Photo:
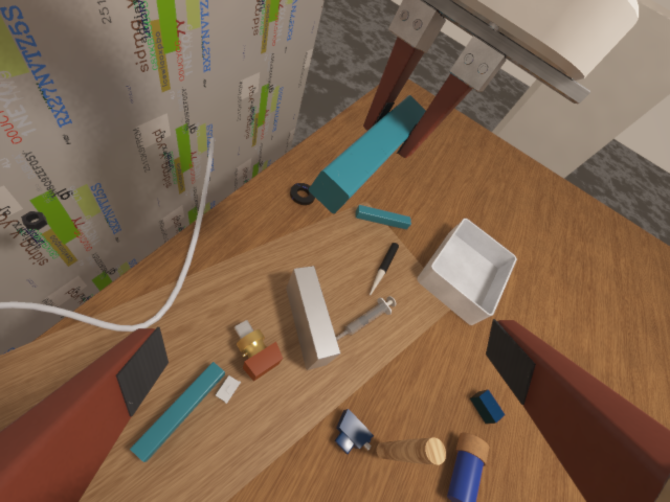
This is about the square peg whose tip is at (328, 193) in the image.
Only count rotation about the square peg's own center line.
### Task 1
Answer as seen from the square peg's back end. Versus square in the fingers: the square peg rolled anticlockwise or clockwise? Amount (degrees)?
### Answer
12° anticlockwise
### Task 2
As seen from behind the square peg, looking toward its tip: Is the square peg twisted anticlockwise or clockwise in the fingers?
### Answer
Anticlockwise
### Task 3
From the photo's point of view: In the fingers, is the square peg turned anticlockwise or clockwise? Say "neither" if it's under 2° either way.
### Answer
Clockwise
